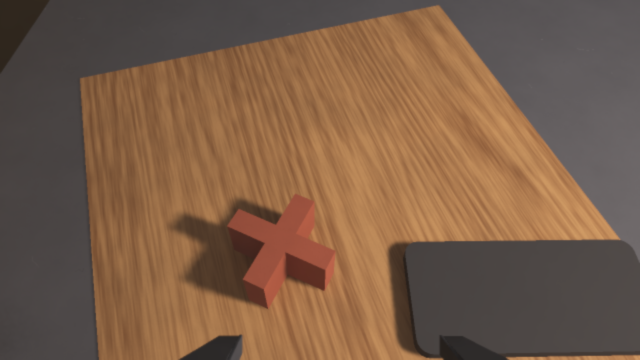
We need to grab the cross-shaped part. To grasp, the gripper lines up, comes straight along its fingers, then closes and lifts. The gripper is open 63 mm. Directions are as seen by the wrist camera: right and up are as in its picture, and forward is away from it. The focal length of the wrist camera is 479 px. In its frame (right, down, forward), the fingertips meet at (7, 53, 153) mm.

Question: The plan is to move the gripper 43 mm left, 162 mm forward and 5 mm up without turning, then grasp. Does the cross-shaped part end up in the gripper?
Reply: No.
